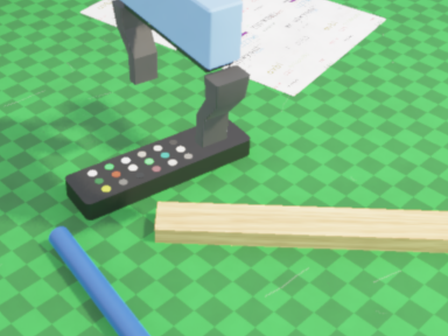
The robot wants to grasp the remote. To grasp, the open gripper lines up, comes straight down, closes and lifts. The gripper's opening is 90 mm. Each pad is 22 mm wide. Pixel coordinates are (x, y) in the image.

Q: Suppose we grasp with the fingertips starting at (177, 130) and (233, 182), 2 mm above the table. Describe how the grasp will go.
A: It's held firmly, and lifts cleanly.
